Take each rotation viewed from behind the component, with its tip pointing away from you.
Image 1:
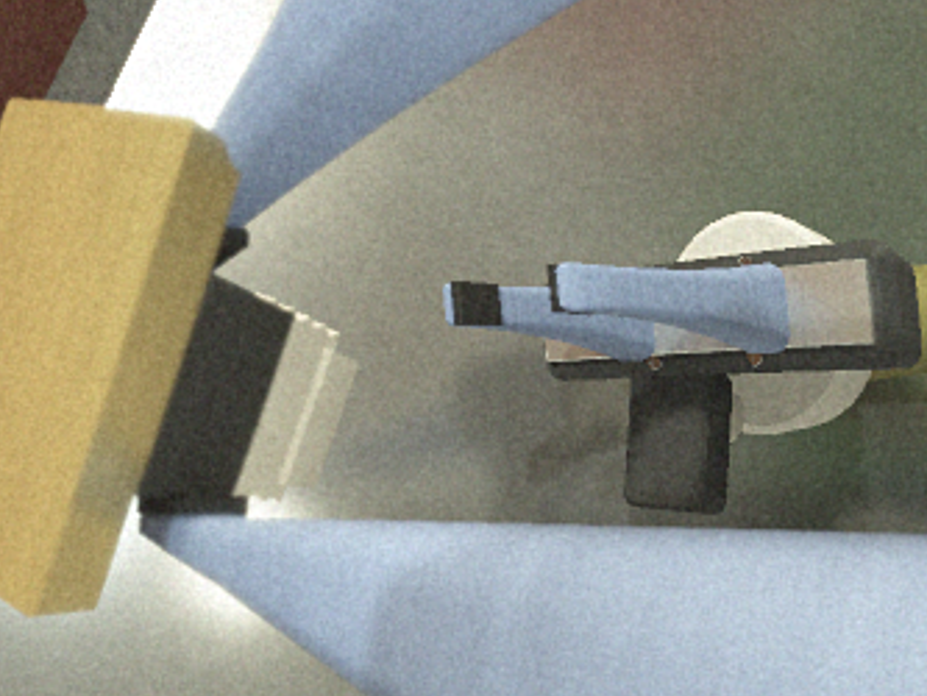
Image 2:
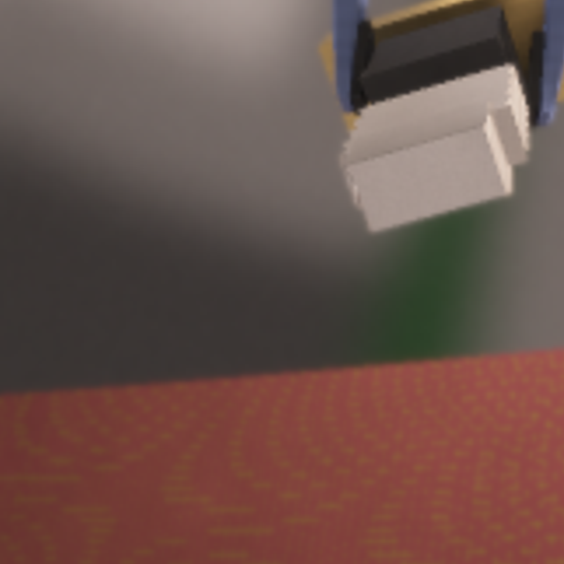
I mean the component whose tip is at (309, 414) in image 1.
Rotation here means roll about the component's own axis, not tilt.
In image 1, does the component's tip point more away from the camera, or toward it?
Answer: Away
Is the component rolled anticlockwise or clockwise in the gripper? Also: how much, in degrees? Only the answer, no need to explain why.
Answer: Clockwise, 21°
